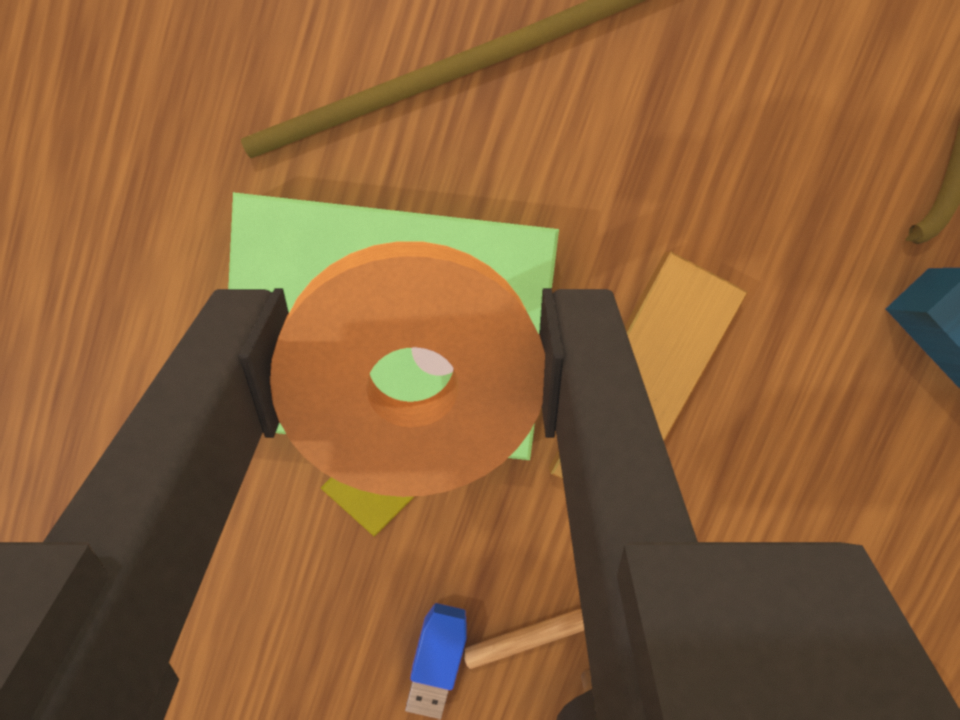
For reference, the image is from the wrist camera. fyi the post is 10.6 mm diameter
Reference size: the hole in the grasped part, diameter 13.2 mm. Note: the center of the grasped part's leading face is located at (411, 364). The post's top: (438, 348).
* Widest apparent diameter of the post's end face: 54 px
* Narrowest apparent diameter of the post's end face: 53 px
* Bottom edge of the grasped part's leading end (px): (412, 467)
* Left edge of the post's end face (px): (411, 348)
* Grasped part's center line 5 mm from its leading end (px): (412, 380)
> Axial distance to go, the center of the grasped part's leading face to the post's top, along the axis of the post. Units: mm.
Hard to tell when looking along the axis: about 15 to 27 mm. A look from the side would settle it.
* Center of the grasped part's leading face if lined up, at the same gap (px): (428, 367)
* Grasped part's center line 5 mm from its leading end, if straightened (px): (407, 369)
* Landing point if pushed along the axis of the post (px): (425, 346)
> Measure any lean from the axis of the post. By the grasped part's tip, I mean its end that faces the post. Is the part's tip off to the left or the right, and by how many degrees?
The left, 7°
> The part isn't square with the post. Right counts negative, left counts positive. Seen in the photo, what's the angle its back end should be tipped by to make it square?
7°
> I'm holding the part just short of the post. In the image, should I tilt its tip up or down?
Down
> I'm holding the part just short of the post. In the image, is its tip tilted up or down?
Up
